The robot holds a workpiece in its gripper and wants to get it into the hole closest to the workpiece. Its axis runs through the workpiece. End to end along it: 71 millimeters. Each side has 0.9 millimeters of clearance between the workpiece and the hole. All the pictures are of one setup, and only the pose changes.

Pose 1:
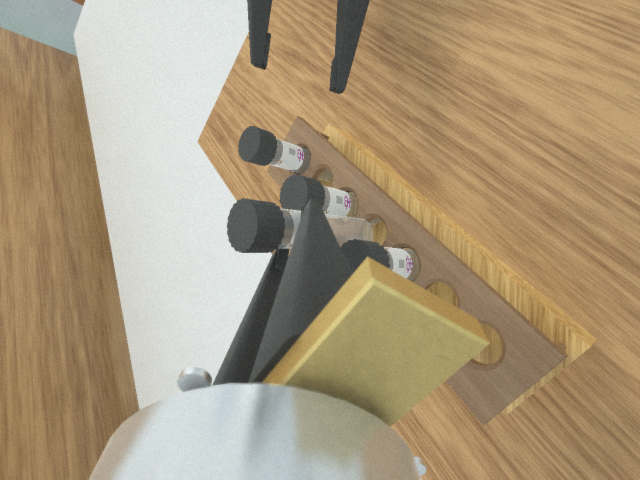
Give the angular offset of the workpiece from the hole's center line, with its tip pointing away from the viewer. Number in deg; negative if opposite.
-2.5

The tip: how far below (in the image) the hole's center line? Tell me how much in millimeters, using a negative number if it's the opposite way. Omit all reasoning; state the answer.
1.3

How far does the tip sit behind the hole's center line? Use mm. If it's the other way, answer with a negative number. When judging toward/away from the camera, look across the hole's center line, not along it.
-2.3
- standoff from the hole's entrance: 10.9 mm

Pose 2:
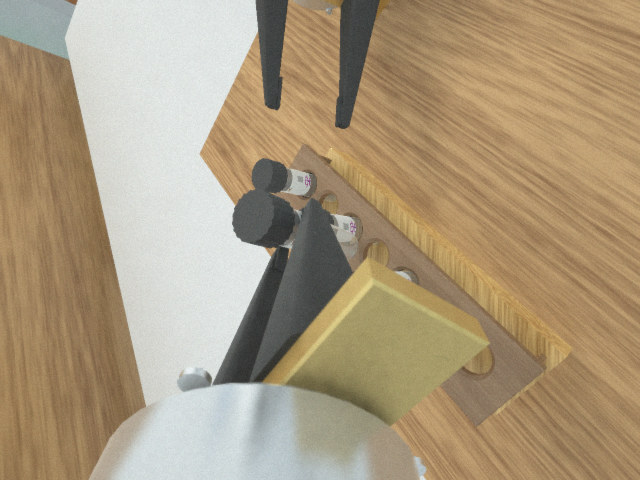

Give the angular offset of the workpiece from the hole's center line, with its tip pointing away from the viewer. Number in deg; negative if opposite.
7.9

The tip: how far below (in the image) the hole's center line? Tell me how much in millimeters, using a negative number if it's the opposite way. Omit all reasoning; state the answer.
-4.6

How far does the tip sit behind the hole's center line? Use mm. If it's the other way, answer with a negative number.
-2.5
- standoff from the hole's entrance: 32.6 mm

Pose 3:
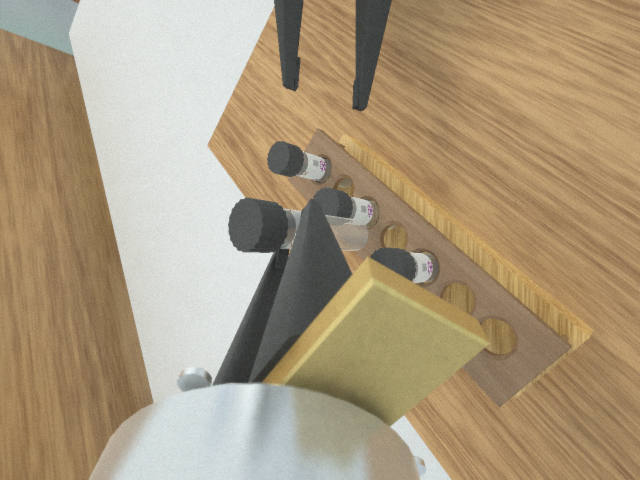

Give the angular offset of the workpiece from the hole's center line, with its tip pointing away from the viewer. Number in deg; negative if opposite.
0.0

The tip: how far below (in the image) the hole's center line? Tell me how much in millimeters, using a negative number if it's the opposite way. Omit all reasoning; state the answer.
0.0

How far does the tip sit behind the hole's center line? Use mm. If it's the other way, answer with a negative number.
0.0
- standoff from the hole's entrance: 36.6 mm
